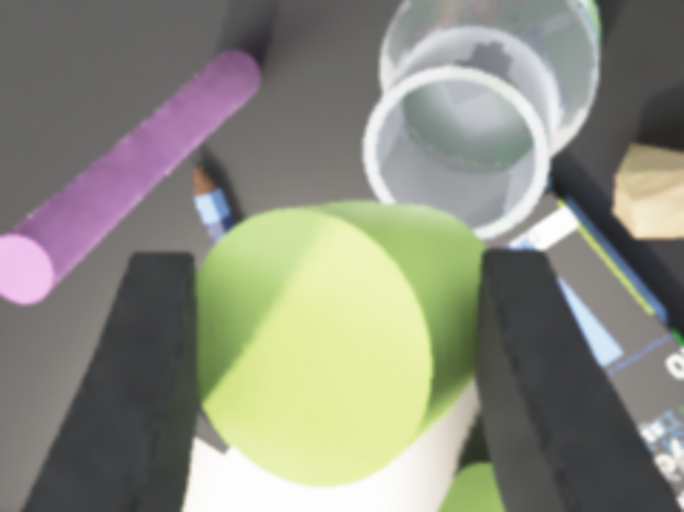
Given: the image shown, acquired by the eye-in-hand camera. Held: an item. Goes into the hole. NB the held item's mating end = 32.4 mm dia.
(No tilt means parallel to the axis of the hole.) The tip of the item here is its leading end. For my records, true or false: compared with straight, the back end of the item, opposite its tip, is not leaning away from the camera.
True
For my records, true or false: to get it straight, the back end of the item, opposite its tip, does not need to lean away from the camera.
False
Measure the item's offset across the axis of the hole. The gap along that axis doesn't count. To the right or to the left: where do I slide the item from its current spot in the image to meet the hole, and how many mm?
To the left, 2 mm
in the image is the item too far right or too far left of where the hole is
too far right
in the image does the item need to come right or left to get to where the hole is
left
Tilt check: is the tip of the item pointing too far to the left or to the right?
right
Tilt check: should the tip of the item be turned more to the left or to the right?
left
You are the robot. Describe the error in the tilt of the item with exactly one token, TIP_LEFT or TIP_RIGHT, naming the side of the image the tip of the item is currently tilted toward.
TIP_RIGHT
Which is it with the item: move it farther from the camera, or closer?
Move it farther from the camera, 4 mm.
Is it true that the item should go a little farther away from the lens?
Yes
